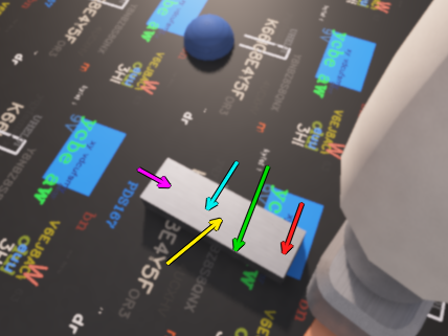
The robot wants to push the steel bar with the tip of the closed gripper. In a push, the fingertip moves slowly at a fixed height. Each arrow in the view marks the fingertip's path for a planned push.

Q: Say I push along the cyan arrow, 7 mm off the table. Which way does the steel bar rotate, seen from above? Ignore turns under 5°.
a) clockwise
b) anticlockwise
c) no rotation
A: b
